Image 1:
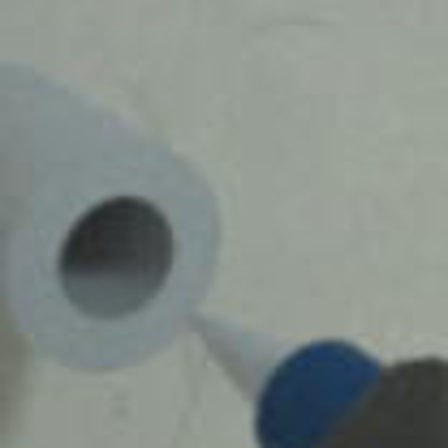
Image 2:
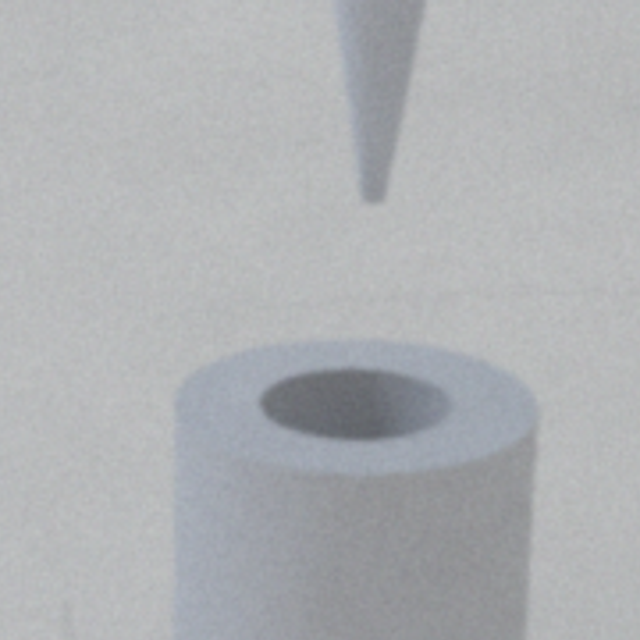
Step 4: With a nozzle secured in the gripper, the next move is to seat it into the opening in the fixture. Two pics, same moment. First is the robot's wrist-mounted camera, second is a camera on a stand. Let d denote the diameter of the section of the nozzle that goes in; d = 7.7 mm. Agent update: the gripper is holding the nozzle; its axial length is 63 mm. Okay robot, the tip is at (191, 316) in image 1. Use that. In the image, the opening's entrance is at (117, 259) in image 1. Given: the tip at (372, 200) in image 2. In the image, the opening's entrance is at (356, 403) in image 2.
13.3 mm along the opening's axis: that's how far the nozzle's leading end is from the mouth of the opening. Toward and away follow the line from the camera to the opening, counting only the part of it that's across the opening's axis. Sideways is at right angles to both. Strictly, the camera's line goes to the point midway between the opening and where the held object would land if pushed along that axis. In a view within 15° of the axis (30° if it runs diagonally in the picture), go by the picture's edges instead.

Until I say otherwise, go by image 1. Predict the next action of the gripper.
It's lined up and straight, so push it straight in.
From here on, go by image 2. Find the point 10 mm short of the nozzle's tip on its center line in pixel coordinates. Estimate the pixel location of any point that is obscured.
(378, 45)
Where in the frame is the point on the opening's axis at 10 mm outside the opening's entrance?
(360, 255)
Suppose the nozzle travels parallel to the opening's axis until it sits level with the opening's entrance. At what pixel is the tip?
(366, 399)
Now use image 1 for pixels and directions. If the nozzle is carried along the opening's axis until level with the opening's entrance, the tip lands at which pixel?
(124, 266)
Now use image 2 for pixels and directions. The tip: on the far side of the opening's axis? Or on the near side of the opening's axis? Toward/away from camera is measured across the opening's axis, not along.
Far side
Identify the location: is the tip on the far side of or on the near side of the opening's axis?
Far side
